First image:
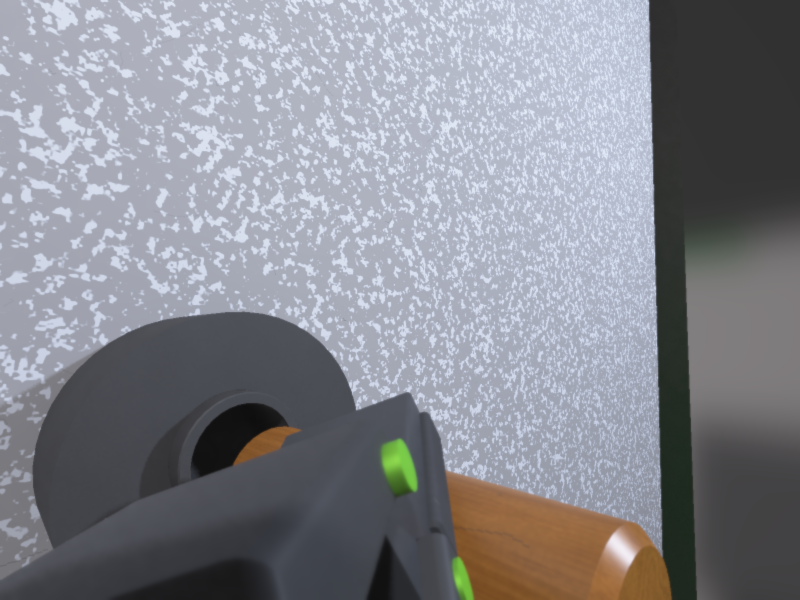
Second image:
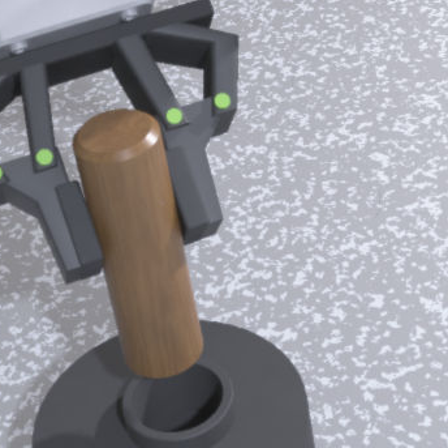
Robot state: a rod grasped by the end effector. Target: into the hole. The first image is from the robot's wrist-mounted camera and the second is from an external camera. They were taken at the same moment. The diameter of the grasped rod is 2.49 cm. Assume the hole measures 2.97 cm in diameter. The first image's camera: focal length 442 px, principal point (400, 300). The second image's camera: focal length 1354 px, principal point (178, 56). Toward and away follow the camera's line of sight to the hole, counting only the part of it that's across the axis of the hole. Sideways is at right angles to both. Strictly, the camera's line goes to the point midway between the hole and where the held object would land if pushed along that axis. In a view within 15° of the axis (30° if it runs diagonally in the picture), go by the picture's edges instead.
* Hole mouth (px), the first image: (246, 456)
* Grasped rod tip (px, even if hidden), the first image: (273, 476)
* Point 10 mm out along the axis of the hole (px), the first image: (262, 463)
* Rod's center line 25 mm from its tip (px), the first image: (331, 503)
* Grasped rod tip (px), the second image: (164, 353)
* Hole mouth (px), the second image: (177, 396)
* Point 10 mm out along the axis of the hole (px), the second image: (171, 373)
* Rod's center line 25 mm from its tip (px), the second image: (150, 292)
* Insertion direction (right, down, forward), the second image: [0.16, 0.84, 0.52]
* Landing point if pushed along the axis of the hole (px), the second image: (173, 393)
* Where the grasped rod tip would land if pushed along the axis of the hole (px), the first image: (242, 462)
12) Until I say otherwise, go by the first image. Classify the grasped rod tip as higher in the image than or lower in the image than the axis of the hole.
Lower
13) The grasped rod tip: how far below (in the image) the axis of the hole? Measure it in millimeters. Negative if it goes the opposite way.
2
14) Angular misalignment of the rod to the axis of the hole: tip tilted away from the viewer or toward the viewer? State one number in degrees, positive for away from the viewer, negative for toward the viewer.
0.0
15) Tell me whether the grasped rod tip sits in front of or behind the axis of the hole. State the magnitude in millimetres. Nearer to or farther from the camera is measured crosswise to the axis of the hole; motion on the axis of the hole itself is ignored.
0 mm
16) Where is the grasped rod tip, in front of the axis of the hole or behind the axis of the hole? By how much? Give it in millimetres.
0 mm
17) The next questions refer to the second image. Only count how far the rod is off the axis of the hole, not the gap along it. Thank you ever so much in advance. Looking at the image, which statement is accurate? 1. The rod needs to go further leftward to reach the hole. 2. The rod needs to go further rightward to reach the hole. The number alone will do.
2
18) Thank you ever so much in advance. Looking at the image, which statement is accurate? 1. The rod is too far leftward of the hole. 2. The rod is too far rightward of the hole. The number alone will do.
1
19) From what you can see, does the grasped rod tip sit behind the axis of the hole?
Yes
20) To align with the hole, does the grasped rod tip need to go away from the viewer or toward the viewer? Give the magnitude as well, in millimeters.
Toward, 2 mm
